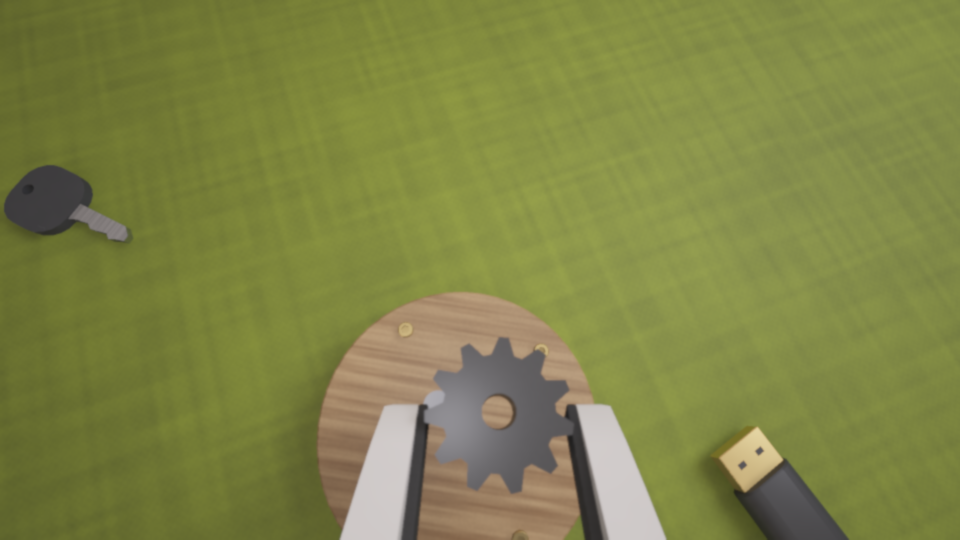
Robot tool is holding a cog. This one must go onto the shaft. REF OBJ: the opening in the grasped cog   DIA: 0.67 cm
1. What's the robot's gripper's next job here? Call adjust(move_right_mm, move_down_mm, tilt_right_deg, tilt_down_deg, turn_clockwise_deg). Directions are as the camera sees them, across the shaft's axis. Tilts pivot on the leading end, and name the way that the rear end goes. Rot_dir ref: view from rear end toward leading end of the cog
adjust(-12.9, -1.4, 2, 2, 0)
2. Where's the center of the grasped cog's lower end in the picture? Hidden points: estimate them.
[496, 412]
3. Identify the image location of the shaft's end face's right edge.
[452, 405]
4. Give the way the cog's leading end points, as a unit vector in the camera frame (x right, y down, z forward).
[0.00, 0.33, 0.95]
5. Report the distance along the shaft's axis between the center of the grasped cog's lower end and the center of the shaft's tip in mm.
Unclear when looking along the axis: about 0 to 4 mm. A look from the side would settle it.
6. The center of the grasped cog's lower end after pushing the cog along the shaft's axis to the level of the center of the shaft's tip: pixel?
[496, 412]
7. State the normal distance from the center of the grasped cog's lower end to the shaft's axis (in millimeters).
13
